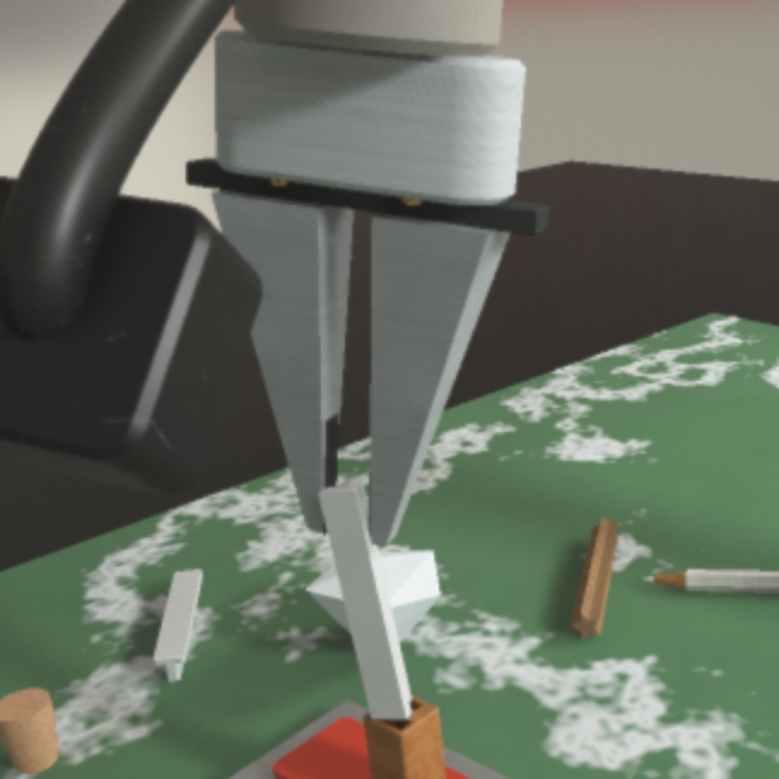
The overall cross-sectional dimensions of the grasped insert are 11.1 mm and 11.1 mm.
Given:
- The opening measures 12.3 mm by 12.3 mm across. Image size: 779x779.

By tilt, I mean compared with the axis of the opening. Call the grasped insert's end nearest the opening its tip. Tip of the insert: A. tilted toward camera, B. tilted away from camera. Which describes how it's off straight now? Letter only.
A
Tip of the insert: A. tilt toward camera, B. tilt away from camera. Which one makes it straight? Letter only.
B
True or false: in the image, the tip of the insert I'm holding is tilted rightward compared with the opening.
True
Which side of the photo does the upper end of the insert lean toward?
The left.
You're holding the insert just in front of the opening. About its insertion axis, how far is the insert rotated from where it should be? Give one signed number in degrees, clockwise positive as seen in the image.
-22°
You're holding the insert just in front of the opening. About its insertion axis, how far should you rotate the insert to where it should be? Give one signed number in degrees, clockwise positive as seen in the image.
+22°
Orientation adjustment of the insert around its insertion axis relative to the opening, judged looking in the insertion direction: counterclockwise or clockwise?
clockwise
